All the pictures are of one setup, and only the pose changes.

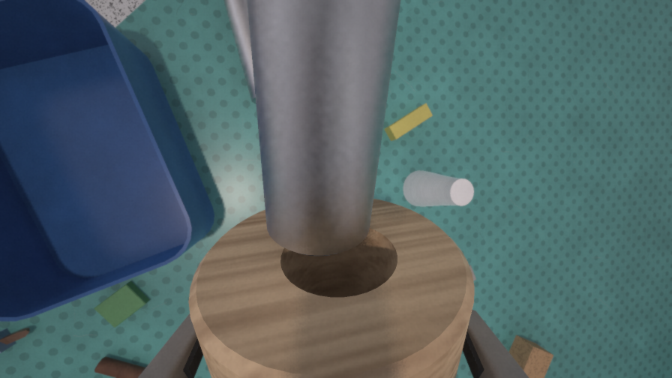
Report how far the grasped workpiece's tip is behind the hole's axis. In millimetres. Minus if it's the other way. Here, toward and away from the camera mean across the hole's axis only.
5
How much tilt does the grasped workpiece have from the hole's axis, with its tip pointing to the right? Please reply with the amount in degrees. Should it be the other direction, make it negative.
-5
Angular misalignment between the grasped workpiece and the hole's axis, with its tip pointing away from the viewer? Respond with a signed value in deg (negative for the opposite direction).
4
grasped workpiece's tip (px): (318, 227)
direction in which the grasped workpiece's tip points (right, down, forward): [-0.05, 0.89, 0.45]

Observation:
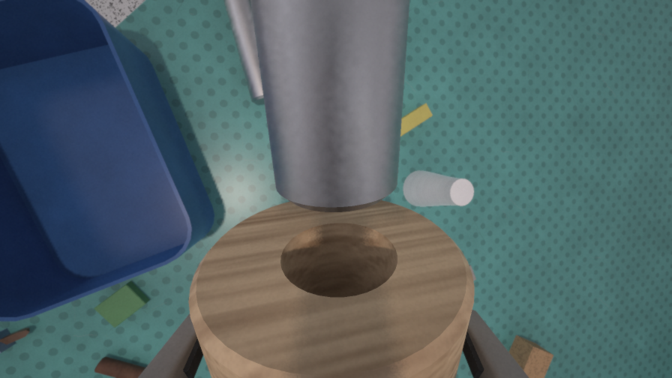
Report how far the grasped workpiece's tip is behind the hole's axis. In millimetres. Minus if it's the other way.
0
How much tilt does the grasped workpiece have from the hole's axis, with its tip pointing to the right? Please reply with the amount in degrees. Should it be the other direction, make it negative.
0
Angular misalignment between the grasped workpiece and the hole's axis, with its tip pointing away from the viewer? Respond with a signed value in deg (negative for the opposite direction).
0
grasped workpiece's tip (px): (336, 189)
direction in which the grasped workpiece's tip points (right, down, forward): [0.03, 0.92, 0.39]

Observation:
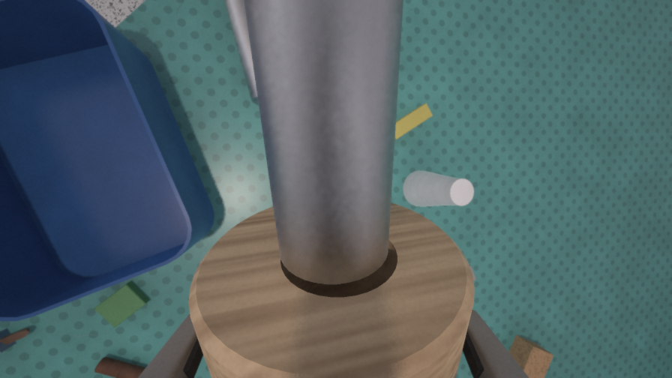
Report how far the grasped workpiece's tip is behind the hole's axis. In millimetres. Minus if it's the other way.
0
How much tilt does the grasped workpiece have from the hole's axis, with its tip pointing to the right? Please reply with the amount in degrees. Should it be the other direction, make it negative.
0
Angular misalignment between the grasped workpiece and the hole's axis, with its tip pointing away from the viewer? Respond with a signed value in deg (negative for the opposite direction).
0
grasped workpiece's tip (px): (334, 252)
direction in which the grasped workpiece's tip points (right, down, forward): [0.03, 0.92, 0.39]

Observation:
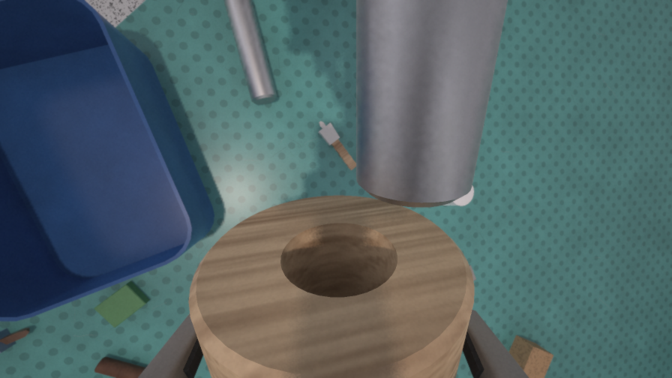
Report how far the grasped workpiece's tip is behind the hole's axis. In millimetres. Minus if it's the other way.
7
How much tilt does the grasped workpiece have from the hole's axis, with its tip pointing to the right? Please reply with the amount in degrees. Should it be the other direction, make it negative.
0
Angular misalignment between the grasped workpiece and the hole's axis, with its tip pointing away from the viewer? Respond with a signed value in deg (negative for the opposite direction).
0
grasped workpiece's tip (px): (410, 187)
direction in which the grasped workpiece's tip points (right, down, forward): [0.03, 0.92, 0.39]
